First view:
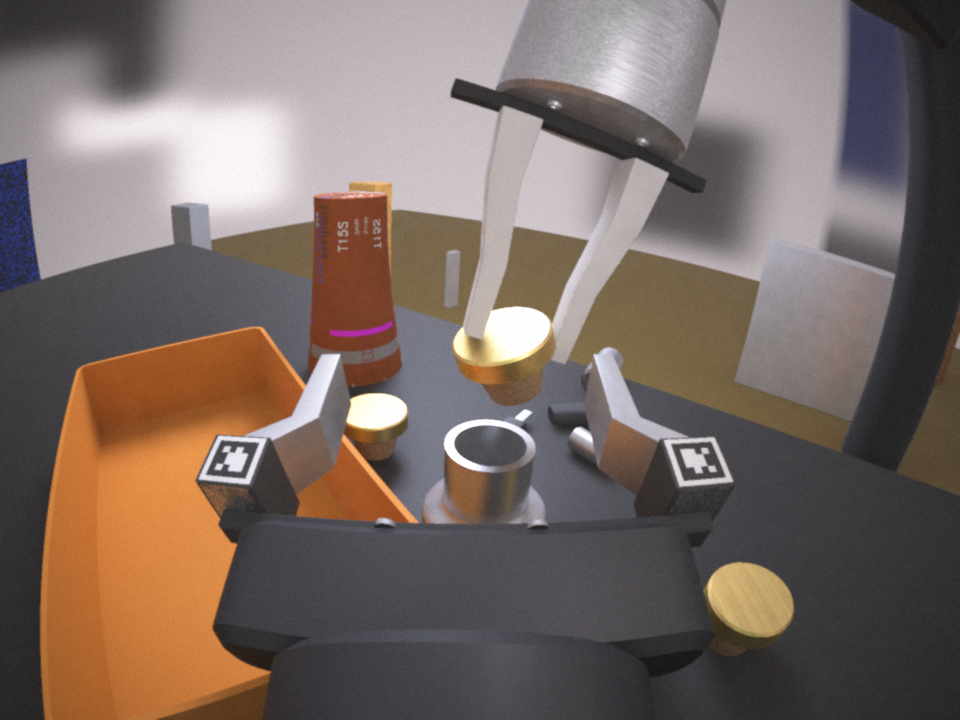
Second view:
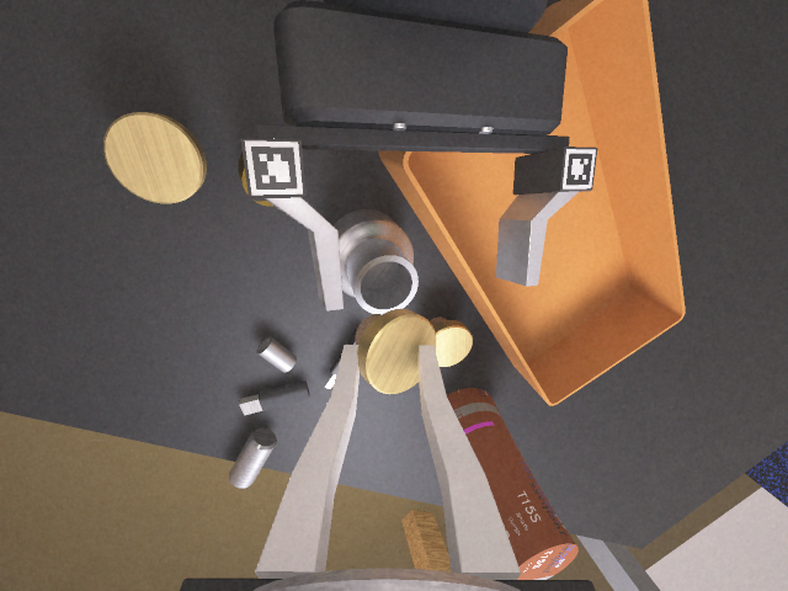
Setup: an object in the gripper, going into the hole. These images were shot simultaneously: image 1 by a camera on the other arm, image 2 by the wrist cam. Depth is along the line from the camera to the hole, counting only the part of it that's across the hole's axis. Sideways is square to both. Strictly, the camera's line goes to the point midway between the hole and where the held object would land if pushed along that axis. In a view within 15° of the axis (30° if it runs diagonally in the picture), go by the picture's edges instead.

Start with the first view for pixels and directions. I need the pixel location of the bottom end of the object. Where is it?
(515, 387)
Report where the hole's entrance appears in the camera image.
(490, 444)
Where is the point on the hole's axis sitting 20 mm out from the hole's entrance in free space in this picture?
(494, 399)
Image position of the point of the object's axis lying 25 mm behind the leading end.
(502, 337)
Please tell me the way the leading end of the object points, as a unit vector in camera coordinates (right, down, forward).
[0.25, 0.80, 0.55]
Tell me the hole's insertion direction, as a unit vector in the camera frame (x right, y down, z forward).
[-0.06, 0.90, 0.42]
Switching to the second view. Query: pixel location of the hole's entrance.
(386, 286)
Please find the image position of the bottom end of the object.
(374, 334)
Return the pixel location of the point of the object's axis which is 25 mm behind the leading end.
(402, 354)
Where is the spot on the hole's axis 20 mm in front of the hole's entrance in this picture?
(397, 304)
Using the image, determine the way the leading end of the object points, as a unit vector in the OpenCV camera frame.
[-0.54, -0.27, 0.80]
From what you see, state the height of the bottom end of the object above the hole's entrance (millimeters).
15 mm
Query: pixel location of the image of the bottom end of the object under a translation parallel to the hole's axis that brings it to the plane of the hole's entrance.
(368, 319)
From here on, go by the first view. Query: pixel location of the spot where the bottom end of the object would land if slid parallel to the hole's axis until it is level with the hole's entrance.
(512, 419)
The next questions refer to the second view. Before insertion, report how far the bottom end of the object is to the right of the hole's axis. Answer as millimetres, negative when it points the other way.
-17
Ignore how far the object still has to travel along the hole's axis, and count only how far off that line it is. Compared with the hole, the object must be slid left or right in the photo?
Right
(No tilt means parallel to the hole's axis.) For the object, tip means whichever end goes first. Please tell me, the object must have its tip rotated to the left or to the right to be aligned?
To the right.
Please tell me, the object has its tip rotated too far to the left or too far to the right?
Too far to the left.
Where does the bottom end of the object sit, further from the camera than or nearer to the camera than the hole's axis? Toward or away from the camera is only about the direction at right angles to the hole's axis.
Further
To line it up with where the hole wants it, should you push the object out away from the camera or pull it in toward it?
Pull in
